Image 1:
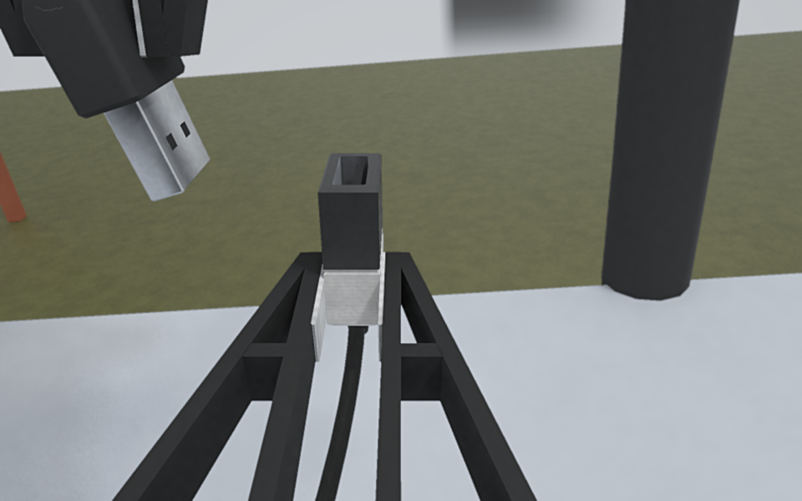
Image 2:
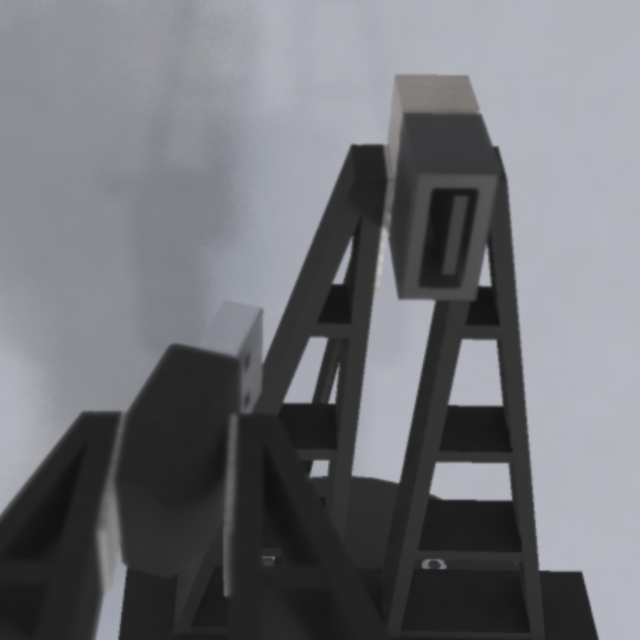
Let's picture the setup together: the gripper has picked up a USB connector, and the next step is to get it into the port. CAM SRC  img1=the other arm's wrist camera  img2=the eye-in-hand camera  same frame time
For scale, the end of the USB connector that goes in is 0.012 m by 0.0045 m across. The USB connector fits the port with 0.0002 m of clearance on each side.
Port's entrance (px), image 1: x=351, y=169
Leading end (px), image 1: x=183, y=180
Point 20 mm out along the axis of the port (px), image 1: x=346, y=32
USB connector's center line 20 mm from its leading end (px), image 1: x=105, y=28
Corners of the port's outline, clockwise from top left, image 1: x=339, y=156, x=369, y=156, x=365, y=185, x=331, y=185
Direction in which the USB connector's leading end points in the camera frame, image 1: [0.30, 0.85, 0.44]
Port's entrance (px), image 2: x=447, y=240
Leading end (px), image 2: x=244, y=346
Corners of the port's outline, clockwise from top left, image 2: x=431, y=187, x=480, y=188, x=461, y=288, x=417, y=288
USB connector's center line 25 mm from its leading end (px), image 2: x=160, y=500
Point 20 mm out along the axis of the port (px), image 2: x=476, y=359
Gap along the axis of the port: 3 mm
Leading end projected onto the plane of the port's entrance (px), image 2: x=244, y=329
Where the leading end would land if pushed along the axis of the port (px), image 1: x=187, y=201
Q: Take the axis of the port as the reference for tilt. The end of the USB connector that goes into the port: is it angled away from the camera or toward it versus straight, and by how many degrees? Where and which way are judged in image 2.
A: Away from the camera, 3°
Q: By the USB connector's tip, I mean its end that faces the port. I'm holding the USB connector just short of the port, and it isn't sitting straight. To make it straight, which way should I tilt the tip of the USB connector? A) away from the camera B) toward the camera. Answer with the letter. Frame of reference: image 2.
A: B
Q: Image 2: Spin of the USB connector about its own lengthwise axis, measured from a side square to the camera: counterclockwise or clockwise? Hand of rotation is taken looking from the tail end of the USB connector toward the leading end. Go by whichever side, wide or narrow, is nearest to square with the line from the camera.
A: Counterclockwise
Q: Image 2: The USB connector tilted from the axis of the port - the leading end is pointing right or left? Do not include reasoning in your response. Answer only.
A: Right
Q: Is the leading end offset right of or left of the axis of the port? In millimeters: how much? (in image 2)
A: Left, 23 mm
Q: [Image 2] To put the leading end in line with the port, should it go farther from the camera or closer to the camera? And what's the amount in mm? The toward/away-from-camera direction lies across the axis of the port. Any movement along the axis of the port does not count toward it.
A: Closer, 9 mm
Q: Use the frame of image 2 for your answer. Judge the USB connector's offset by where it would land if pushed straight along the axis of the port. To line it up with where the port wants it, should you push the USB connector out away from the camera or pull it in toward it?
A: Pull in
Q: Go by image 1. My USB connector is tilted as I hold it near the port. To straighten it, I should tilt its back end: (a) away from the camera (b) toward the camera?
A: b
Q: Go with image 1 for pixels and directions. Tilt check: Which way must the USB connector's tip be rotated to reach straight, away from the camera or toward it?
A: The tip must be rotated 4° away from the camera.
